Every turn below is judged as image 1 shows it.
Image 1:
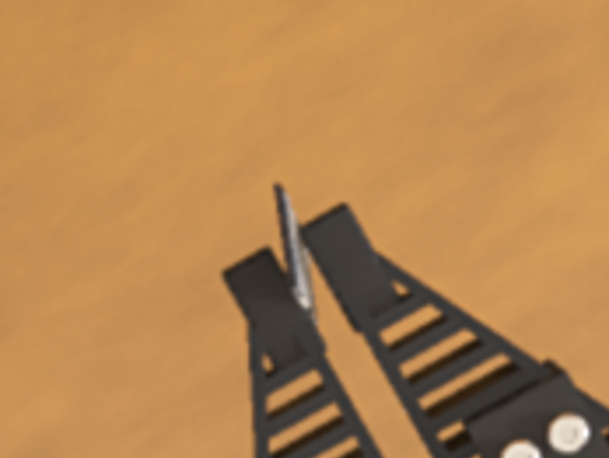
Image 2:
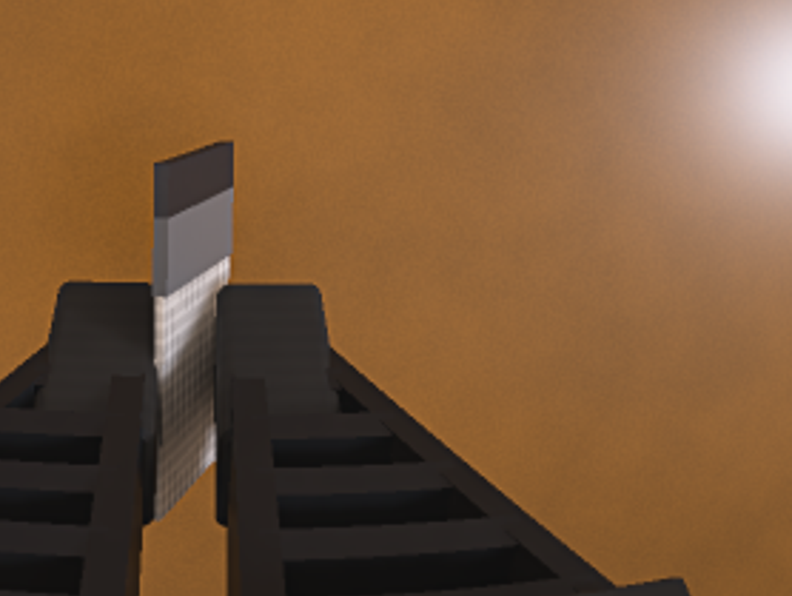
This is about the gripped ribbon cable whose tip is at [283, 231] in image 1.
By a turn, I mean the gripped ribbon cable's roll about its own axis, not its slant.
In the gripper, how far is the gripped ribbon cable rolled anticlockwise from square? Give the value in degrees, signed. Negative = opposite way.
-20.3
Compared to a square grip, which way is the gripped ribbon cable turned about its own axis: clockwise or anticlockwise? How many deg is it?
clockwise, 20.3 deg
